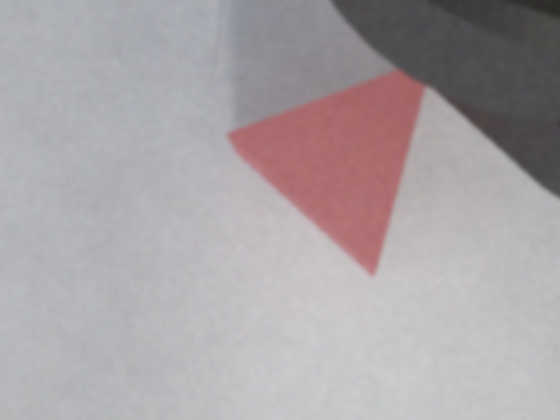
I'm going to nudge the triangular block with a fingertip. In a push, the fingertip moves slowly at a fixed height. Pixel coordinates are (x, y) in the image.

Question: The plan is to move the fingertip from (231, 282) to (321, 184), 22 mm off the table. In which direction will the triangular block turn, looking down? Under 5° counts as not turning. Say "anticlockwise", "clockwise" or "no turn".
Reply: no turn
